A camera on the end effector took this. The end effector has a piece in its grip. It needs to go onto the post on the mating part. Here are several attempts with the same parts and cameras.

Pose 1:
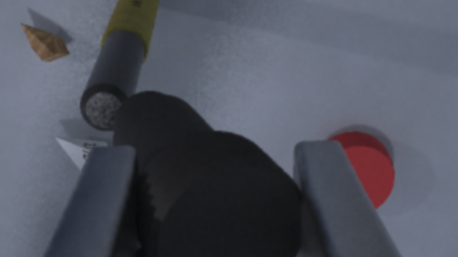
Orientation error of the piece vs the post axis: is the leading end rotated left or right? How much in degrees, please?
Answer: Left, 16°

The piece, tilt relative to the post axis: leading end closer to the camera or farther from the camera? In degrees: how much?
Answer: Farther, 7°
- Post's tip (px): (104, 110)
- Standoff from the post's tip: 11.1 mm

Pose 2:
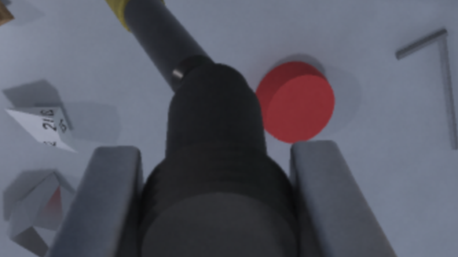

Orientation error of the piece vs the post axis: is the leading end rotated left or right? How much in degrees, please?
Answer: Right, 19°

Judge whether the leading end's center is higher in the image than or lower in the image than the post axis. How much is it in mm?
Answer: Higher, 1.9 mm

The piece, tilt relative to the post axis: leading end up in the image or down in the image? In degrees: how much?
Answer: Up, 1°
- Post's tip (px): (197, 82)
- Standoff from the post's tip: 13.6 mm
